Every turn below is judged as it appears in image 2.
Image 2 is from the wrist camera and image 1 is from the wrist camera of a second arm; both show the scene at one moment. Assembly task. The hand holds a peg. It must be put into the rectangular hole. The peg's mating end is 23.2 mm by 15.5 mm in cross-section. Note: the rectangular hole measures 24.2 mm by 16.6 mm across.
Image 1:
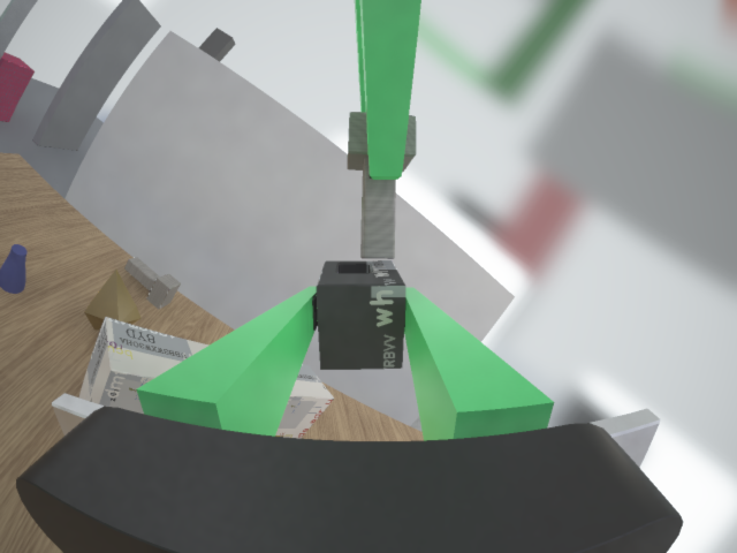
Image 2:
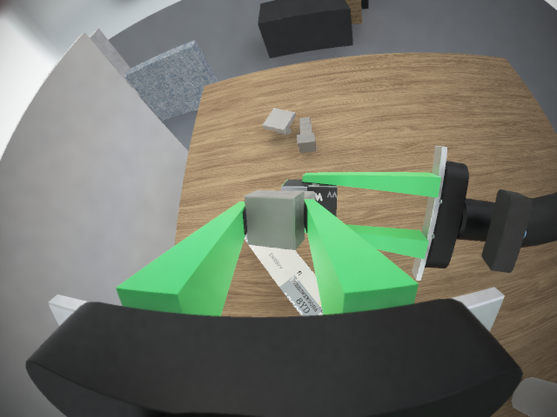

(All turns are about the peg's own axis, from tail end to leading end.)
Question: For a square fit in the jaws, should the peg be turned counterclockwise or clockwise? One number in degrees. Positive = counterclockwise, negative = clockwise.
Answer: 0
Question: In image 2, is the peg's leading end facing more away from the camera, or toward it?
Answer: away
